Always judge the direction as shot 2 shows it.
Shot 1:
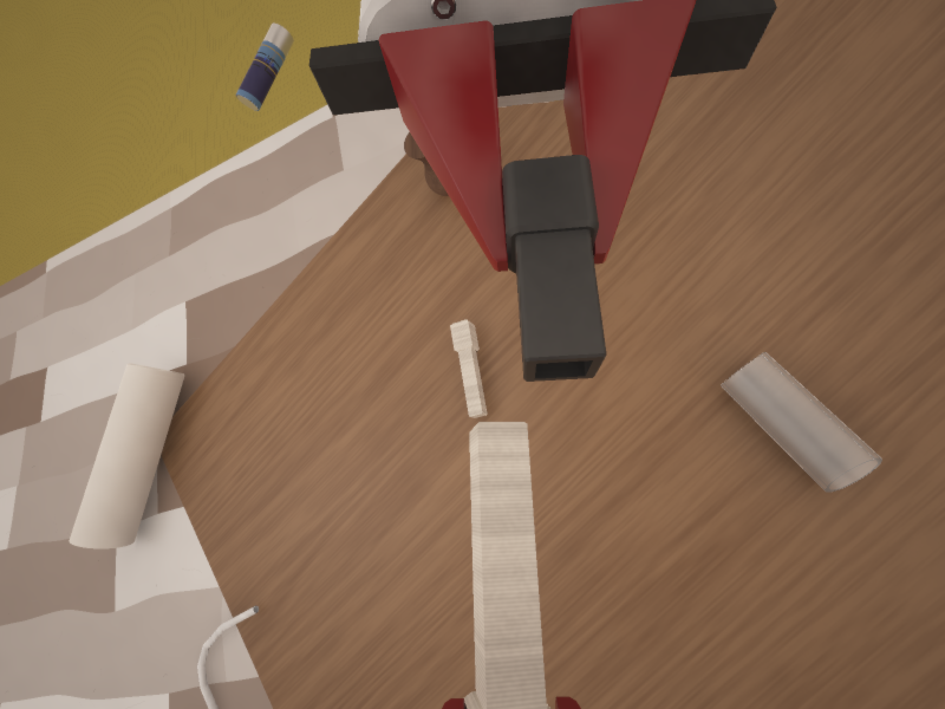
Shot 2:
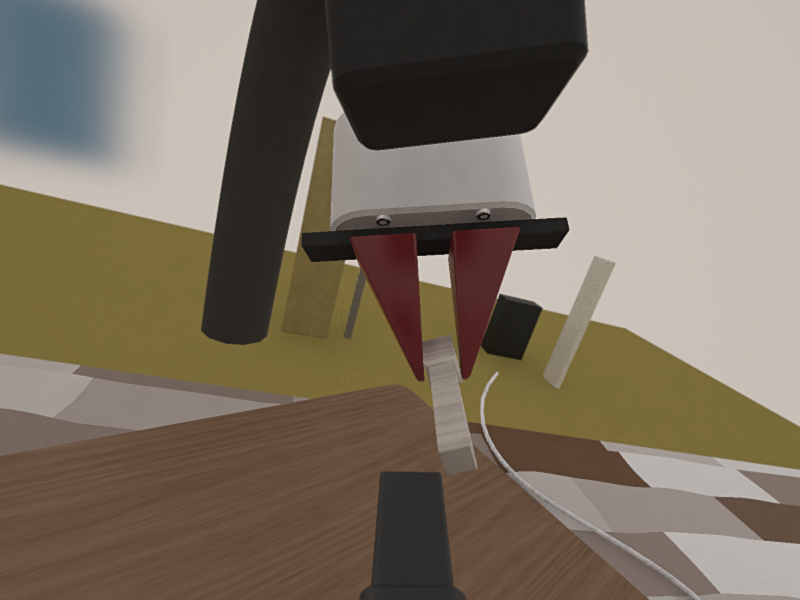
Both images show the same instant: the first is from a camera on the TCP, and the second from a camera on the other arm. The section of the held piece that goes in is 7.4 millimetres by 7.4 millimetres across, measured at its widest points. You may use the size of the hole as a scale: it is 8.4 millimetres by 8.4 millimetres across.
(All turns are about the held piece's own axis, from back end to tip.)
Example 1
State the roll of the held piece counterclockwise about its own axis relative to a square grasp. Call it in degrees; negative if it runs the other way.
12
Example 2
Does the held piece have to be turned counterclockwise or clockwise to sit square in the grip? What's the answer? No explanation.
clockwise
